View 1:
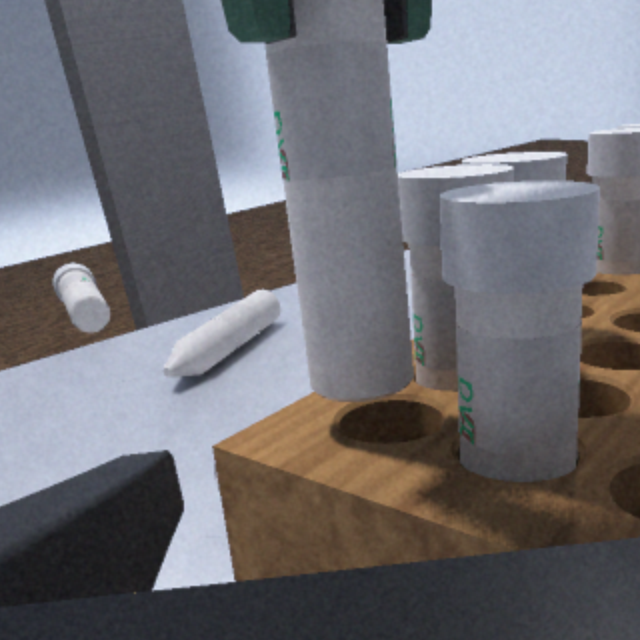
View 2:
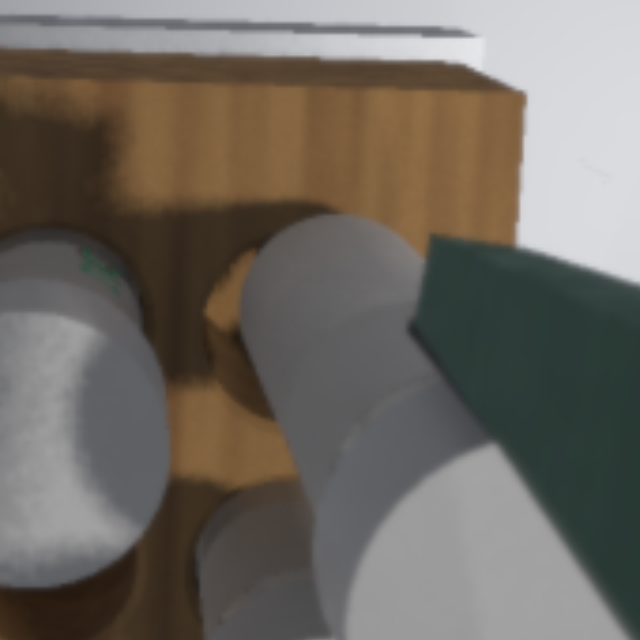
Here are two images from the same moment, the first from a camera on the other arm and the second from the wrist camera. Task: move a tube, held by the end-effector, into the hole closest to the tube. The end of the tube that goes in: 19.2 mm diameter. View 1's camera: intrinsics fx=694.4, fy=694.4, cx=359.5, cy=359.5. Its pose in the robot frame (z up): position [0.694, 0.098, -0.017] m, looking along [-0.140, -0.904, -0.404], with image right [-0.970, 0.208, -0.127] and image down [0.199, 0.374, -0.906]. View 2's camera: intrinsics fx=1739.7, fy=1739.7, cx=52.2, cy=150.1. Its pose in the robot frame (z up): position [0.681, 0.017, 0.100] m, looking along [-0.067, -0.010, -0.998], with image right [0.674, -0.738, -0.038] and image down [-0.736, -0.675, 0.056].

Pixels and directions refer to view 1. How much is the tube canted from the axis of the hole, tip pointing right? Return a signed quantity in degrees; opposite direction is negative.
1

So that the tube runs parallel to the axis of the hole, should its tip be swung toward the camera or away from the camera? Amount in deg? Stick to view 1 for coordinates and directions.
2 deg away

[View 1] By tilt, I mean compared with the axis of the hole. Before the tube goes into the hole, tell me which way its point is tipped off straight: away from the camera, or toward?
Toward

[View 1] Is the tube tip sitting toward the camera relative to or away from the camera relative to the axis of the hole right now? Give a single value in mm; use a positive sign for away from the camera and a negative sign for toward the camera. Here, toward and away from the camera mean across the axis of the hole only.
-2.4

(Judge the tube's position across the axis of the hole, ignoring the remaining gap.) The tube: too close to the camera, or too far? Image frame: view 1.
Too close
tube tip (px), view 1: (362, 384)
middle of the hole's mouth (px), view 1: (390, 416)
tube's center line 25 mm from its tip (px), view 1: (348, 249)
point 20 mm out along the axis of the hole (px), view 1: (384, 316)
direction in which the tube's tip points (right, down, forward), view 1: [0.10, 0.94, 0.32]
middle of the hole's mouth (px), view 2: (300, 334)
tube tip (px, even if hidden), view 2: (334, 307)
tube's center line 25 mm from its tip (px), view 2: (380, 376)
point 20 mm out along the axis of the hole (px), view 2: (322, 386)
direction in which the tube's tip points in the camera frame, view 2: [0.00, -0.15, 0.99]
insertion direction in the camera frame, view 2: [0.04, -0.14, 0.99]
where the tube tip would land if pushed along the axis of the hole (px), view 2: (325, 289)
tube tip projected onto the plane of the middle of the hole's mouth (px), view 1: (365, 423)
